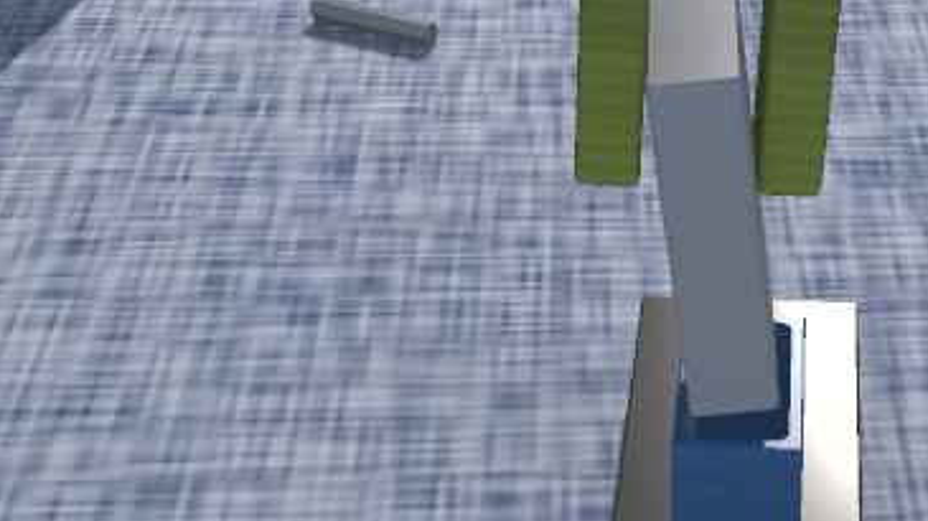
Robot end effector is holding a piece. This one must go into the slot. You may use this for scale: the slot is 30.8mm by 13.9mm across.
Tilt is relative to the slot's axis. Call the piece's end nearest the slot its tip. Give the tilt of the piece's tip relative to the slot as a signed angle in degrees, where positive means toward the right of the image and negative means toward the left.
+7°

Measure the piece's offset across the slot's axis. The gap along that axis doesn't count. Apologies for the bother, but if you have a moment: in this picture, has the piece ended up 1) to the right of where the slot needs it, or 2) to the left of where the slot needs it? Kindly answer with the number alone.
2

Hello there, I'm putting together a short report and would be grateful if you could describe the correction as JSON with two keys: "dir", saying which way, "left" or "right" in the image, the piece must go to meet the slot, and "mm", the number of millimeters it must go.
{"dir": "right", "mm": 1}

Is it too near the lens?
Yes

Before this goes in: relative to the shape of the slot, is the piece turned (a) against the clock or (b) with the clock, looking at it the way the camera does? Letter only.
a
